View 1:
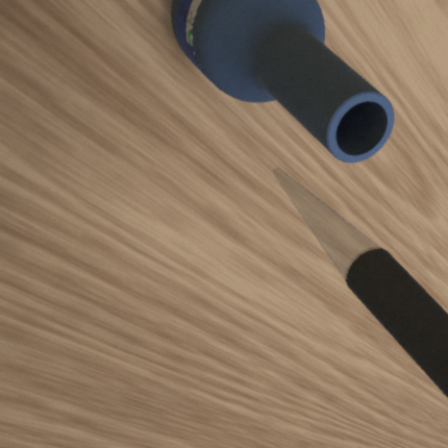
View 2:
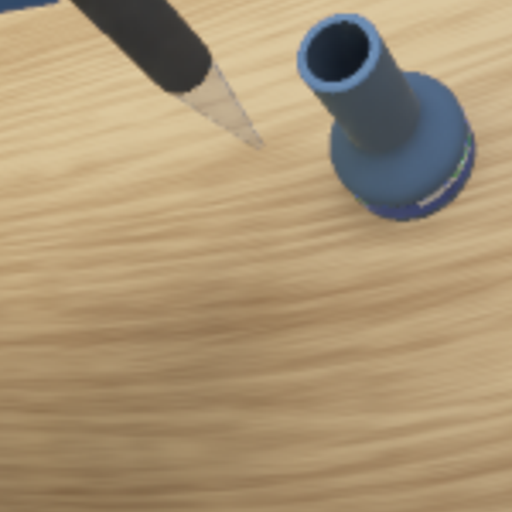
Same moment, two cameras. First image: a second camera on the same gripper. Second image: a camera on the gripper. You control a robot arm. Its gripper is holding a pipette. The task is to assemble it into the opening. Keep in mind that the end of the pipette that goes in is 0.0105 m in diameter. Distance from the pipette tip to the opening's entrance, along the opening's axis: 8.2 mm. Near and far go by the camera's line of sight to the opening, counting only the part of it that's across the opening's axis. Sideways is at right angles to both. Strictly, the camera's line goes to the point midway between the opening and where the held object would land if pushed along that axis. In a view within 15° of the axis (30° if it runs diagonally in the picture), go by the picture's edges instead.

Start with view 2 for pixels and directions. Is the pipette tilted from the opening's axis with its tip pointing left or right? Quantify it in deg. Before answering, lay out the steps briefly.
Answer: Tip at x=259, y=145
50 mm back along its center line: x=151, y=33
If it were straight, that would be at x=143, y=35
The difference has a component of 7.6 px right
At about 6.04 px/mm, that's 7.6 / 6.04 = 1.3 mm
Its rear end leans asin(1.3 / 50) = 1° that way, so its tip points left
=> 1° left

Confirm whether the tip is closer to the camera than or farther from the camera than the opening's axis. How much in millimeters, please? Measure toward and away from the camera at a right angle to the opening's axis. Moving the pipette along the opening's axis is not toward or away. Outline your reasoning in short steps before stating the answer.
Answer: View 2: tip at x=259, y=145, opening at x=337, y=51
View 1: tip at x=276, y=171, opening at x=362, y=129
Let g be the gap along the axis, d the offset away from view 2's camera, and s the offset to the right in view 2
s ≈ -26.0 mm
In view 2 it looks -7.0 mm out along the axis: 0.55 g + 0.83 d + 0.1 s = -7.0
In view 1 it looks -8.0 mm out along the axis: 0.7 g - 0.29 d + 0.65 s = -8.0
Solving: g = 8.3 mm, d = -10.8 mm
=> 10.8 mm closer

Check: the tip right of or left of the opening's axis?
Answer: left

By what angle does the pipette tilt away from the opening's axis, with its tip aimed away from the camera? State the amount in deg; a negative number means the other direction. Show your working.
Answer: If it were straight, the pipette would be seen about 32° from end-on
It's seen about 31° from end-on
Its rear end leans 32 - 31 = 1° closer to the camera, so its tip points farther from the camera
=> 1
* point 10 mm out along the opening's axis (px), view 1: x=383, y=148
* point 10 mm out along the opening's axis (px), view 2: x=322, y=30
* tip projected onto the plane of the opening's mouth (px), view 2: x=273, y=159
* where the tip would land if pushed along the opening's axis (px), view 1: x=259, y=152
